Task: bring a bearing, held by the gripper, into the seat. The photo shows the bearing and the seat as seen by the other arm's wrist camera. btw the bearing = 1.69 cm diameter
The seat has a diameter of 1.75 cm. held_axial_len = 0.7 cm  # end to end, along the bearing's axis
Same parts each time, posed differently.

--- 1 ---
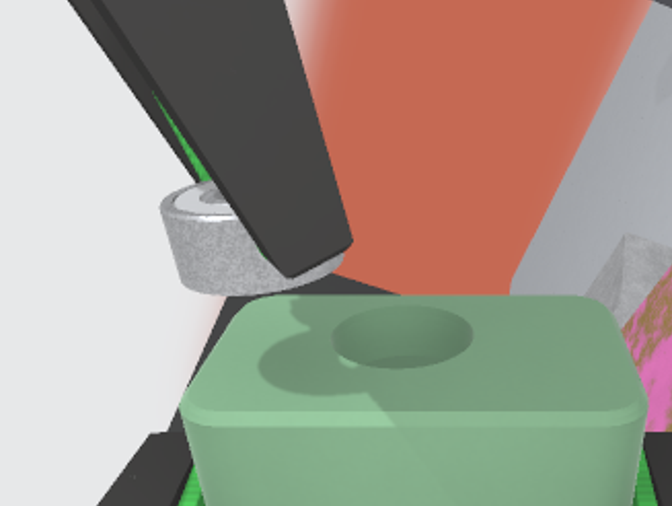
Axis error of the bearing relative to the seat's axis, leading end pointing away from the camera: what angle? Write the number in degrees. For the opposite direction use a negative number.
-1

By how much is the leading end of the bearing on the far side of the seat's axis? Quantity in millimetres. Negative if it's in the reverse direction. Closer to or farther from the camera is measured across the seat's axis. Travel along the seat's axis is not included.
-4.3
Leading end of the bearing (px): (263,264)
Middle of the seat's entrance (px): (402,334)

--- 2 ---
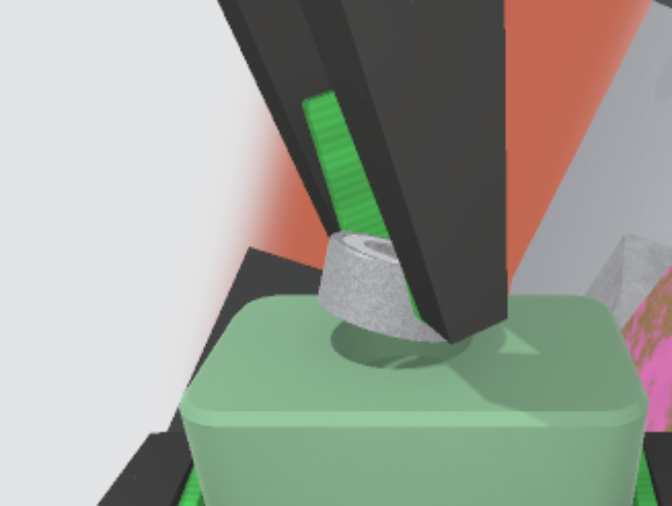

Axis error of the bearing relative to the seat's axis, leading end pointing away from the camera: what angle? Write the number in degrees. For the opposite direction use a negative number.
-9

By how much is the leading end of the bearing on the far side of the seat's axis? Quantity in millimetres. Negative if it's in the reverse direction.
-0.7
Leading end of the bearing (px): (388,315)
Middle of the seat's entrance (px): (402,334)

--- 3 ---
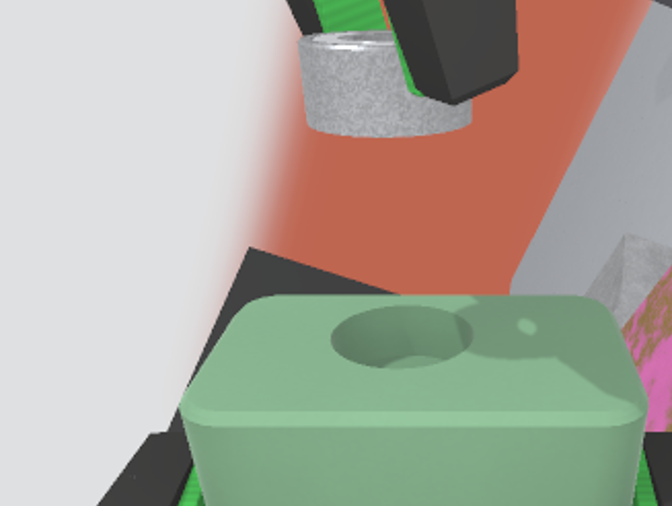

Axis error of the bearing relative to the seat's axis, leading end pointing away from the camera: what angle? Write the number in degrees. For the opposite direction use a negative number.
0

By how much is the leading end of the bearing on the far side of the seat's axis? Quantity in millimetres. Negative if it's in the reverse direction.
0.0
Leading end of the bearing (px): (390,120)
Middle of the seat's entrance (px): (402,334)

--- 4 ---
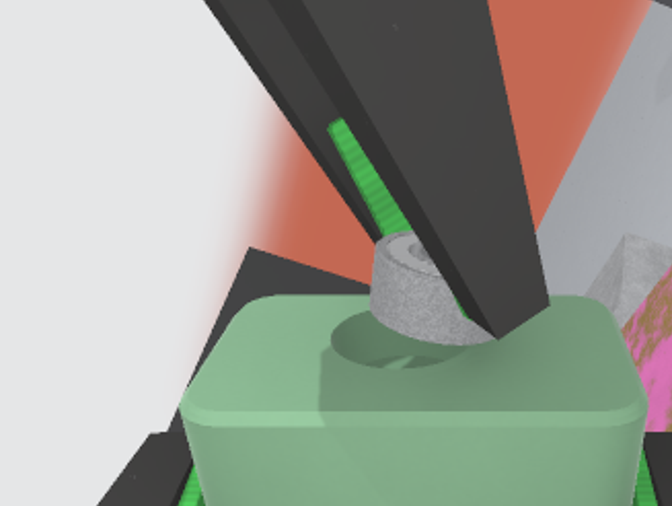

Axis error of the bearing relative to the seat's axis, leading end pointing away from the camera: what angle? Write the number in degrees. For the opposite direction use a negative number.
0

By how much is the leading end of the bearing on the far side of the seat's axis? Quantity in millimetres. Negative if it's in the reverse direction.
1.7
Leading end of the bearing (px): (437,313)
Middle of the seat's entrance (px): (402,334)

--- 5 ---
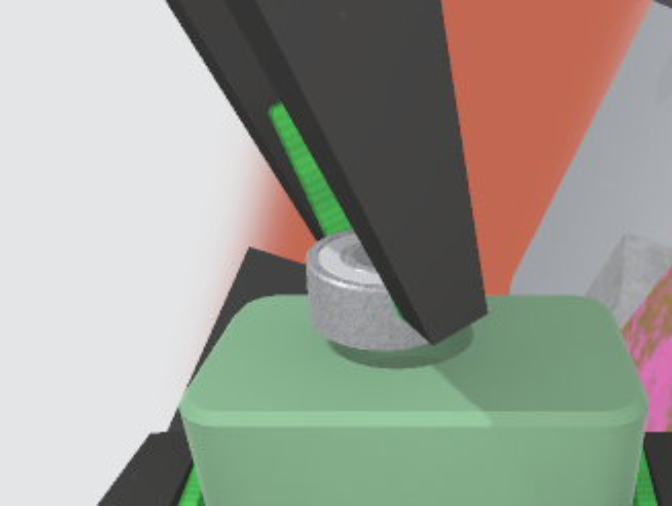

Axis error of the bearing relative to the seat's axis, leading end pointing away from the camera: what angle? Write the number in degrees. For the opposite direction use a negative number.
4

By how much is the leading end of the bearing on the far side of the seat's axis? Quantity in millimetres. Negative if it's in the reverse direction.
0.6
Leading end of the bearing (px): (380,314)
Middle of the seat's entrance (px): (402,334)

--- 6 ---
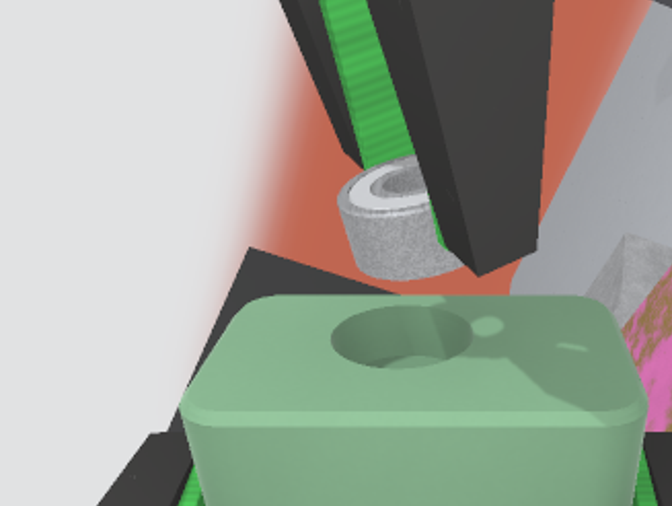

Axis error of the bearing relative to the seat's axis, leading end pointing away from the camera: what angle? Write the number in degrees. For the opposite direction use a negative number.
6

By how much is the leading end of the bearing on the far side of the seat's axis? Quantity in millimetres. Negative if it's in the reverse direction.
1.4
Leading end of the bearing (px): (425,243)
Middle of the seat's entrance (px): (402,334)
